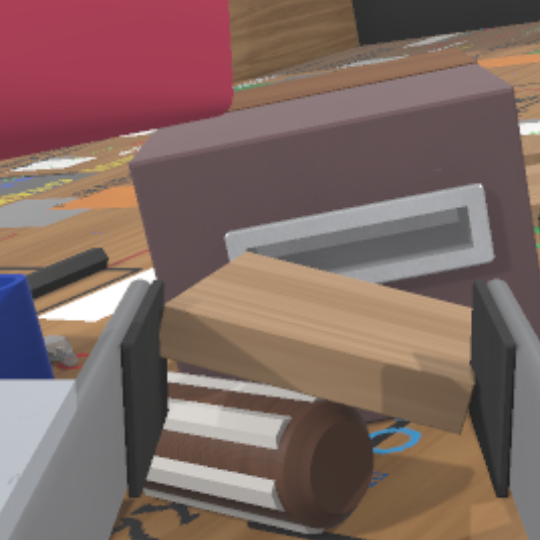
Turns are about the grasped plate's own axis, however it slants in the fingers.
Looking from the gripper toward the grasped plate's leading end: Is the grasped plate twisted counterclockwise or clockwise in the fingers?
Clockwise
